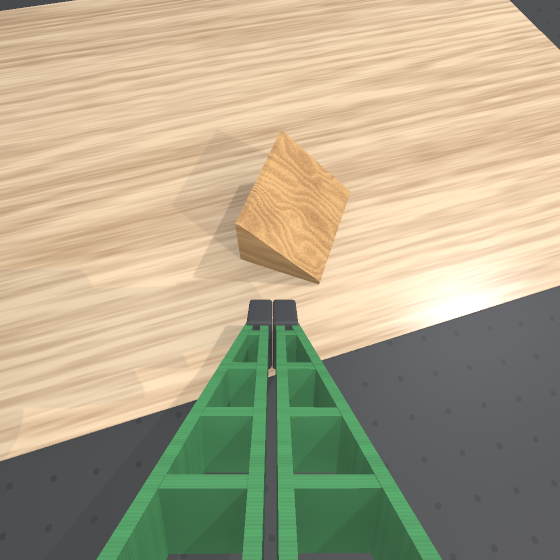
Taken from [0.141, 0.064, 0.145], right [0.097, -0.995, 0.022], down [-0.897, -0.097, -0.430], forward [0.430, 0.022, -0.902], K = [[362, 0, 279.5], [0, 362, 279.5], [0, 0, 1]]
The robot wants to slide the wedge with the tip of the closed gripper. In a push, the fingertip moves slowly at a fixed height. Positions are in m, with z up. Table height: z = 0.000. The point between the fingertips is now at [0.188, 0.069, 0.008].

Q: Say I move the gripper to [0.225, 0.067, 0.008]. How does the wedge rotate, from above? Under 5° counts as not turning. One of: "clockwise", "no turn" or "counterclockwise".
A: no turn
